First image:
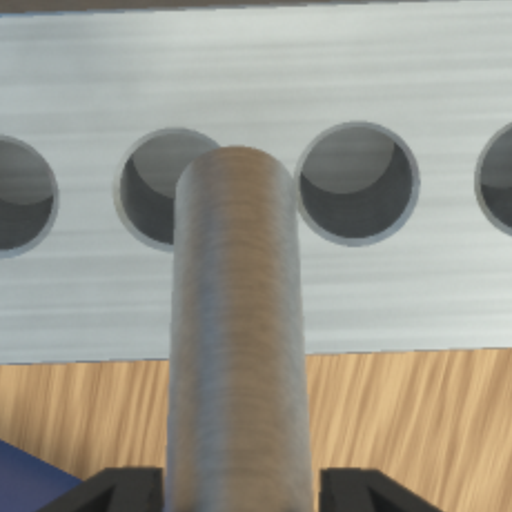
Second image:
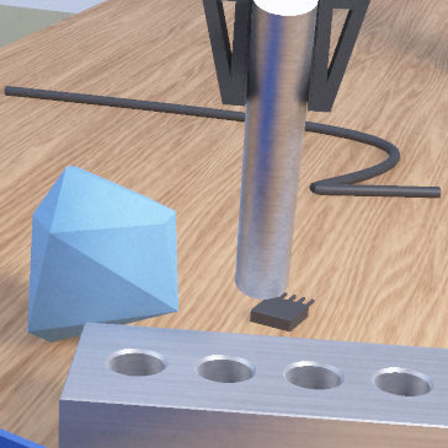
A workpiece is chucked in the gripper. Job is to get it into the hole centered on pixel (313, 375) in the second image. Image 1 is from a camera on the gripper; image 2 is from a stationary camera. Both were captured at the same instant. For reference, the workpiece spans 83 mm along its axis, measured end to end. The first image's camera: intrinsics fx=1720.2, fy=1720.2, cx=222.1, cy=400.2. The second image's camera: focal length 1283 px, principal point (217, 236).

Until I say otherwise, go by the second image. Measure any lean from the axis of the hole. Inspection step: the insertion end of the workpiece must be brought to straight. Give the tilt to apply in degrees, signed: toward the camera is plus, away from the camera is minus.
22°

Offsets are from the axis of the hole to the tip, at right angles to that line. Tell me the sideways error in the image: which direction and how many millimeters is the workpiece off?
Left, 15.4 mm

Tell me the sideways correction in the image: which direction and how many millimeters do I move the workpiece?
Right, 15.4 mm

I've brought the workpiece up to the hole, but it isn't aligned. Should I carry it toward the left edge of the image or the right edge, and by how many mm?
The right edge, 15.4 mm

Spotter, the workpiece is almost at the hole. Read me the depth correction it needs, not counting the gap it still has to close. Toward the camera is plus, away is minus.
+3.3 mm

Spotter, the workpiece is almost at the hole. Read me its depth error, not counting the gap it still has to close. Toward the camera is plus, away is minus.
-3.3 mm

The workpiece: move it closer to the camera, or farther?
Closer
